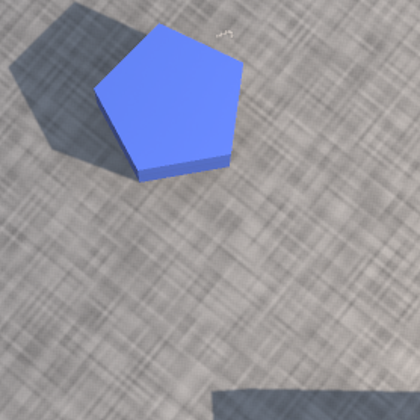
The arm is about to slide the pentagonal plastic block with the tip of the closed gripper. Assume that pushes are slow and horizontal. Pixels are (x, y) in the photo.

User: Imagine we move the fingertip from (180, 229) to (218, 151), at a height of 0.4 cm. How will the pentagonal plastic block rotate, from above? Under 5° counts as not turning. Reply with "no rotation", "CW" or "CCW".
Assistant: CCW
